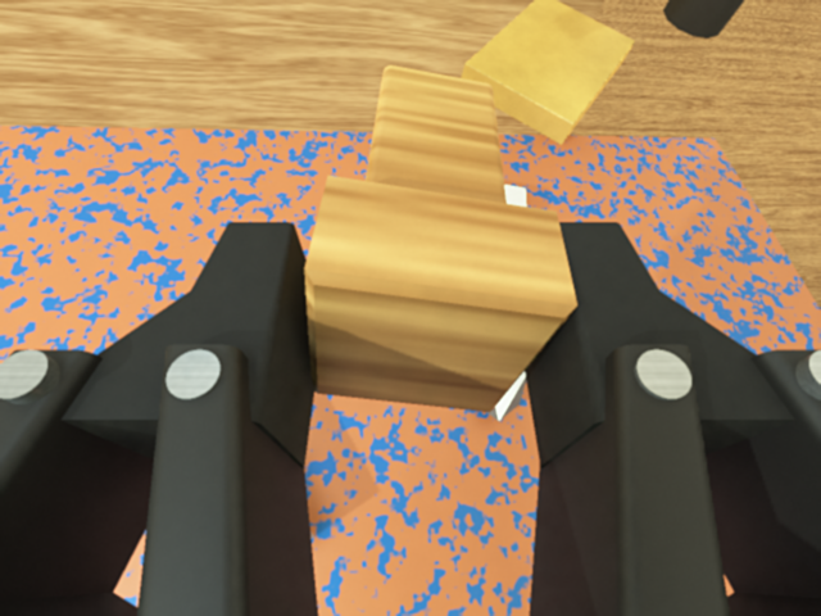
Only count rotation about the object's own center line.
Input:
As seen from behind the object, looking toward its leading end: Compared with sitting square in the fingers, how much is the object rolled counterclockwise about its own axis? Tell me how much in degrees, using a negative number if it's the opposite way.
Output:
-9
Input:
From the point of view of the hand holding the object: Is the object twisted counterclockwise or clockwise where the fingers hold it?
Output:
clockwise
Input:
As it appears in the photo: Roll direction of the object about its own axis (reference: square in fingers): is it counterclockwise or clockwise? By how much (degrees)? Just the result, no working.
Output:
clockwise, 9 degrees
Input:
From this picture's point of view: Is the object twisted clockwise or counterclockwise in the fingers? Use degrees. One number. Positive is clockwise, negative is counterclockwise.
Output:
9
